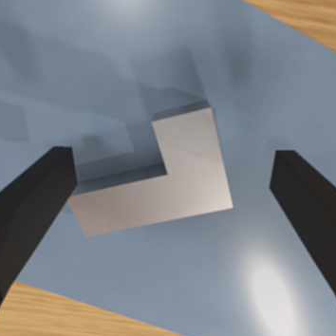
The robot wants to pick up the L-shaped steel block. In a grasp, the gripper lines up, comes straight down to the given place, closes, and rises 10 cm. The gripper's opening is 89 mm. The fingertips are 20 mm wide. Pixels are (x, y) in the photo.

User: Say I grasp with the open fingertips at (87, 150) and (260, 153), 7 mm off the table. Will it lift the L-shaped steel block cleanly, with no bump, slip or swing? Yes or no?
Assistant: Yes
